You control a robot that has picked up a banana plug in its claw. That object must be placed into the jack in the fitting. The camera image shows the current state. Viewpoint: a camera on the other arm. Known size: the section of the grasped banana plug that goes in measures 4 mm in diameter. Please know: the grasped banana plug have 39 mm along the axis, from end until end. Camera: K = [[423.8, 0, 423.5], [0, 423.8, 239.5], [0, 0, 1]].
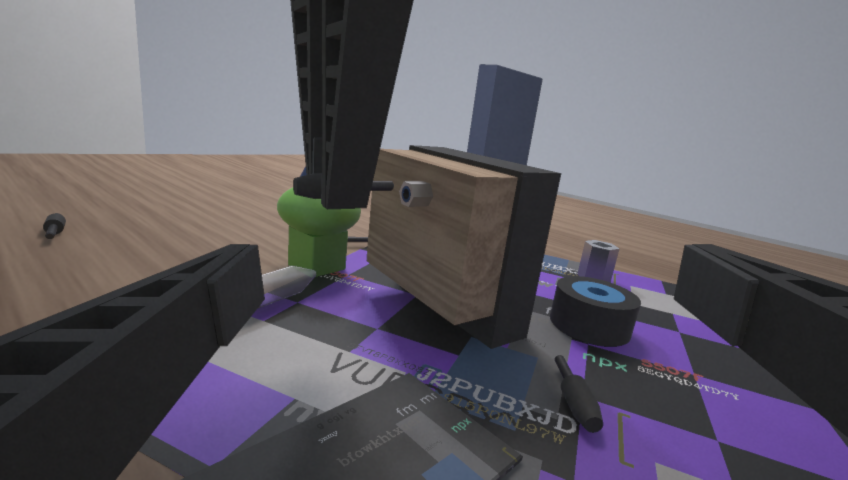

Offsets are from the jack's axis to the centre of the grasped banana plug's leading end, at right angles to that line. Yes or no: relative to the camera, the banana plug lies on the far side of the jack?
Yes

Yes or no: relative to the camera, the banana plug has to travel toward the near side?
Yes

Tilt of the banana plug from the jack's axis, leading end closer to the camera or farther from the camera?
closer

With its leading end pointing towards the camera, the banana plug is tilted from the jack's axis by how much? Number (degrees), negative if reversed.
5.0

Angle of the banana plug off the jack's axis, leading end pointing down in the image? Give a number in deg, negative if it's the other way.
-0.1
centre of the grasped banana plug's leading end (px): (392, 185)
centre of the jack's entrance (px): (406, 194)
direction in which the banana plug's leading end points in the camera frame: [0.86, -0.07, 0.51]
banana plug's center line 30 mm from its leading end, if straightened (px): (321, 186)
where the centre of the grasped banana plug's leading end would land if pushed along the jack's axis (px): (403, 185)
